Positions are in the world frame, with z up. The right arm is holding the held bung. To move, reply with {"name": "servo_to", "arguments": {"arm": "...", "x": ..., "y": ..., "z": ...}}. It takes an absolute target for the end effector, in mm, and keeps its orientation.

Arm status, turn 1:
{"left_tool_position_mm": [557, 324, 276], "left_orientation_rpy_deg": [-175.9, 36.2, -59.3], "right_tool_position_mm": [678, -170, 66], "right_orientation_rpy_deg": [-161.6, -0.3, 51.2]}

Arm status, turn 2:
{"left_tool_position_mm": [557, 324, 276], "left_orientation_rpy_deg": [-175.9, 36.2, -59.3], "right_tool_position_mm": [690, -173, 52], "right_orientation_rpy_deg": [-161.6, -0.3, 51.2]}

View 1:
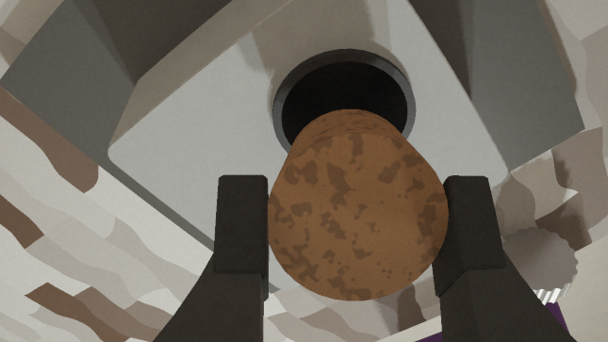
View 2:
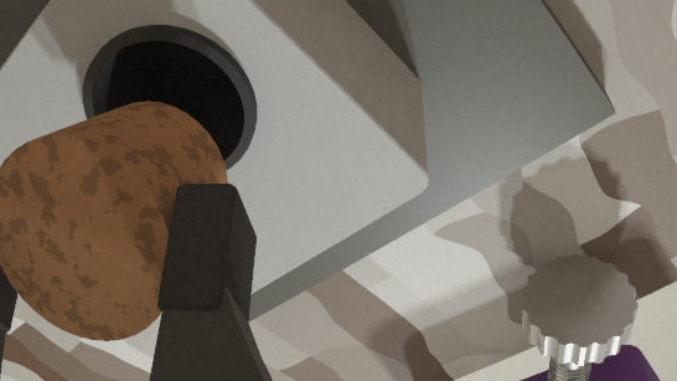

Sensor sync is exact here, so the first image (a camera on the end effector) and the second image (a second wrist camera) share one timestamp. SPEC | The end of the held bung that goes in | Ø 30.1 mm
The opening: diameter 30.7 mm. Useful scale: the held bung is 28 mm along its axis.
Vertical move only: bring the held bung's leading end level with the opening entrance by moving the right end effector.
{"name": "servo_to", "arguments": {"arm": "right", "x": 690, "y": -173, "z": 39}}
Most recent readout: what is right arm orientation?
[-161.6, -0.3, 51.2]
